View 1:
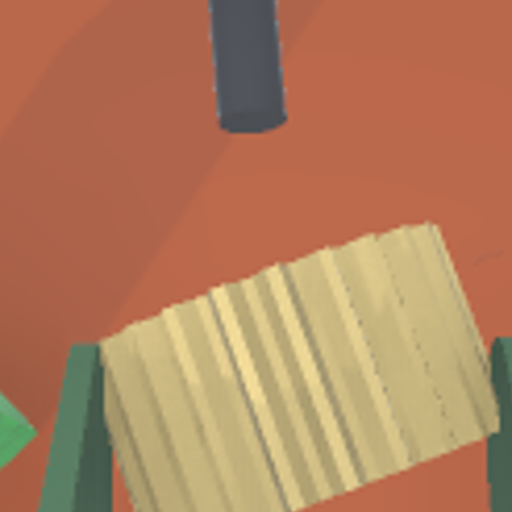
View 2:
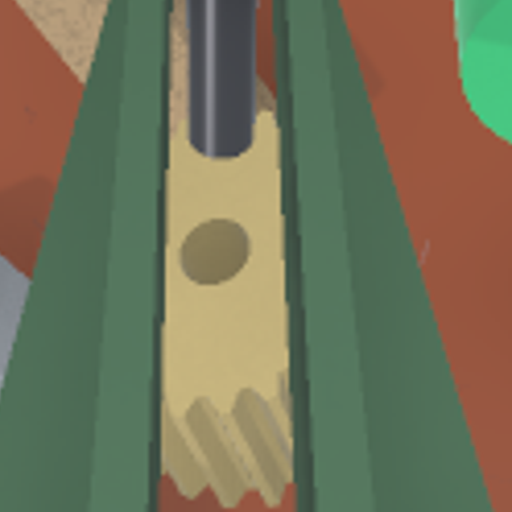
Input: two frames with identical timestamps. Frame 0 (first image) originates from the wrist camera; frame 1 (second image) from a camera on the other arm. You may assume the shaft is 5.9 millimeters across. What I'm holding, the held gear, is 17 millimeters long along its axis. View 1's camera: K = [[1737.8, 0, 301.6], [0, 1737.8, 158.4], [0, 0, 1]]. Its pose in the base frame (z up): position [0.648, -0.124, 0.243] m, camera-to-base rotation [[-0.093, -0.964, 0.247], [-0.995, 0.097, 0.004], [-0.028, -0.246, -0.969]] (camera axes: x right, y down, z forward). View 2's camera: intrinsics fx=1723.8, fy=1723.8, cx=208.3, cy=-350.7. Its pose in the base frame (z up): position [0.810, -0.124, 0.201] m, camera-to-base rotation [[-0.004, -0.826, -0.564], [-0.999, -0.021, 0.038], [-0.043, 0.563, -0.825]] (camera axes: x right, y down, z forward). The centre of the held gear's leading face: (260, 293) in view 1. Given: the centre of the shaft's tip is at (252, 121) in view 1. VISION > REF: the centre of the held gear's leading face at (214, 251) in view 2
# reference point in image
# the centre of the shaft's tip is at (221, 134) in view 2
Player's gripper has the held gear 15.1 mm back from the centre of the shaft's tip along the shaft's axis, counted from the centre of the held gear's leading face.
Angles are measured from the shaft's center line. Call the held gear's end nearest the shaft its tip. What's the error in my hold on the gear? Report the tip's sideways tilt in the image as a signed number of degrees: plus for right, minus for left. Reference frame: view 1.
-15°
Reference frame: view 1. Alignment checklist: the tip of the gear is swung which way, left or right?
left
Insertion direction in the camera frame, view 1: [-0.09, -0.94, 0.33]
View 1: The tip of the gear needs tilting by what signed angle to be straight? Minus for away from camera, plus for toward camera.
-9°
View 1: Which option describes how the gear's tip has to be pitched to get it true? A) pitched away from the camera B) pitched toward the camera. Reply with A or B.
A
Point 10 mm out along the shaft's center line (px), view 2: (220, 214)
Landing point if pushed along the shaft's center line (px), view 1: (246, 123)
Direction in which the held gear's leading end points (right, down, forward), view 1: [-0.35, -0.92, 0.16]
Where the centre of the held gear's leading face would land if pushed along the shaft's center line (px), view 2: (214, 132)
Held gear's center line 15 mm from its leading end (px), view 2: (254, 335)
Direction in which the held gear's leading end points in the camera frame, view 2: [-0.26, -0.76, -0.60]
